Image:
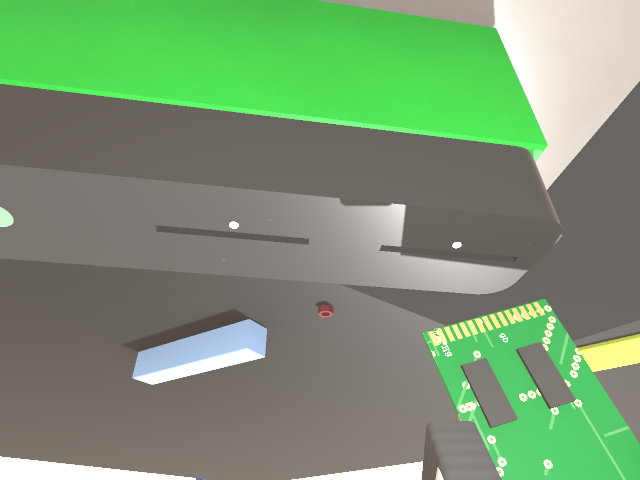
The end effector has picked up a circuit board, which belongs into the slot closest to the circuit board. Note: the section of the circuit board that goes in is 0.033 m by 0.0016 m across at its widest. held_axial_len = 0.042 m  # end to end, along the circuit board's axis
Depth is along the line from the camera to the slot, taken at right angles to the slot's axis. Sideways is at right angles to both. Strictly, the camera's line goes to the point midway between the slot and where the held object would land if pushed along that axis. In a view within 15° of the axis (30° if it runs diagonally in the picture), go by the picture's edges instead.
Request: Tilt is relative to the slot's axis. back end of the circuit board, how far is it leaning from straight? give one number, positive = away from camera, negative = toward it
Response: +6°
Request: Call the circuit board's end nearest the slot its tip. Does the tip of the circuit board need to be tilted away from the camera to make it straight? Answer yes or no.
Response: yes
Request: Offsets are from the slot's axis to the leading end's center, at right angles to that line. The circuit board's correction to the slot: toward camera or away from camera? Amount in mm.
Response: Toward camera, 14.6 mm.
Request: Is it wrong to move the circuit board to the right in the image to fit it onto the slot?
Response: Yes
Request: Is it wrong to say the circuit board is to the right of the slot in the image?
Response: No
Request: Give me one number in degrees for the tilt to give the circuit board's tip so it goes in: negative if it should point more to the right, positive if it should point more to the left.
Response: -15°
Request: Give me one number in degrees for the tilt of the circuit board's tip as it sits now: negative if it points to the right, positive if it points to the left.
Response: +15°
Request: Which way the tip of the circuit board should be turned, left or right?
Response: It should be turned to the right.
